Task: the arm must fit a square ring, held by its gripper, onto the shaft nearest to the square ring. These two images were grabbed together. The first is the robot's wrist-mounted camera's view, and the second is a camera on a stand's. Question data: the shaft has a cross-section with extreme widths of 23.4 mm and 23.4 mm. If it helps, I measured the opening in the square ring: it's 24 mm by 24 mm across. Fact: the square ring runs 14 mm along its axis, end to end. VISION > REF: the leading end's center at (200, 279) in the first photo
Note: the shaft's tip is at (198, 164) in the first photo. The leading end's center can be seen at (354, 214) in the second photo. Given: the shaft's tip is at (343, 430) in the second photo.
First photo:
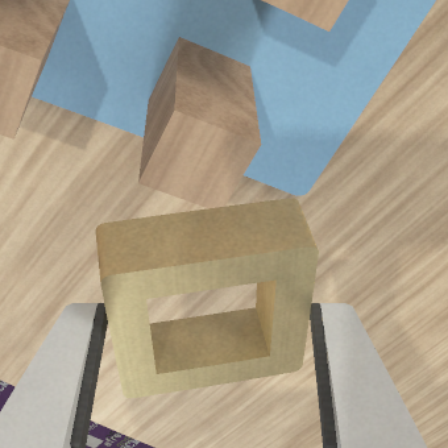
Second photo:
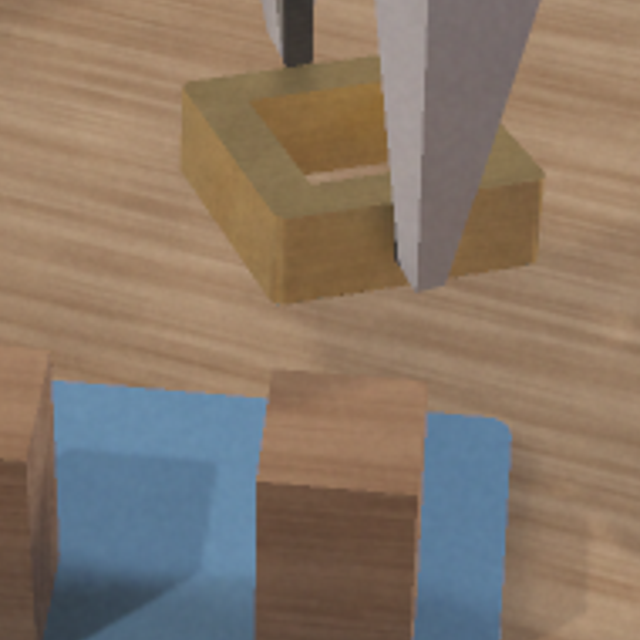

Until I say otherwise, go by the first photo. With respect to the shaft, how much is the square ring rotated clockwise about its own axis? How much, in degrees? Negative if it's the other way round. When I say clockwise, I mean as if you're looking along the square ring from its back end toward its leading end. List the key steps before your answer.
Across its leading end, its midline runs from (106, 292) to (292, 265)
Matched to the shaft, that would run from (111, 262) to (280, 293)
So it's rolled about 26° counterclockwise
Final answer: -26
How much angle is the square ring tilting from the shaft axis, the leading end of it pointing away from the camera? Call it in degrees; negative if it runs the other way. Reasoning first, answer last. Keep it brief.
Leading end at (200, 279)
10 mm back along its center line: (209, 316)
If it were straight, that would be at (201, 313)
The difference has a component of 3.4 px away from the camera
At about 3.57 px/mm, that's 3.4 / 3.57 = 1.0 mm
Its back end leans asin(1.0 / 10) = 6° that way, so its leading end points toward the camera
Final answer: -6
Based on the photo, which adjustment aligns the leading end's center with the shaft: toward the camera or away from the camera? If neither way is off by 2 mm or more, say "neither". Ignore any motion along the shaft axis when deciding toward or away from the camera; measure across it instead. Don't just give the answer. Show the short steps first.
The first photo: leading end at (200, 279), shaft at (198, 164)
The second photo: leading end at (354, 214), shaft at (343, 430)
Let g be the gap along the axis, d the offset away from the first photo's camera, and s the offset to the right in the first photo
s ≈ 0.3 mm
In the first photo it looks 23.6 mm out along the axis: 0.55 g + 0.84 d = 23.6
In the second photo it looks 0.7 mm across the axis (right is positive): 0.93 d - 0.36 s = 0.7
Solving: g = 41.6 mm, d = 0.9 mm
Final answer: neither
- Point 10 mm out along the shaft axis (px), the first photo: (198, 186)
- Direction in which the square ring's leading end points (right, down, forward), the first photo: [-0.20, -0.72, 0.67]
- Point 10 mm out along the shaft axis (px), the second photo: (344, 381)
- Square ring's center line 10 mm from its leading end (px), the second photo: (358, 151)
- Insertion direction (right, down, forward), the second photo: [0.02, 0.80, 0.59]
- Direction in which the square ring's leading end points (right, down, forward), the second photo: [-0.02, 0.90, 0.44]
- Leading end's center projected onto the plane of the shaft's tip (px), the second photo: (348, 427)
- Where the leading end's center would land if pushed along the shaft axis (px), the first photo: (200, 166)
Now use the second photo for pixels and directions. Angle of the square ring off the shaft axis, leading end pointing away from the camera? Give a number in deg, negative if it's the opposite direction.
-11
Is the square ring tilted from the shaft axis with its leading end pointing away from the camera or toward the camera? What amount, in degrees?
Toward, 11°
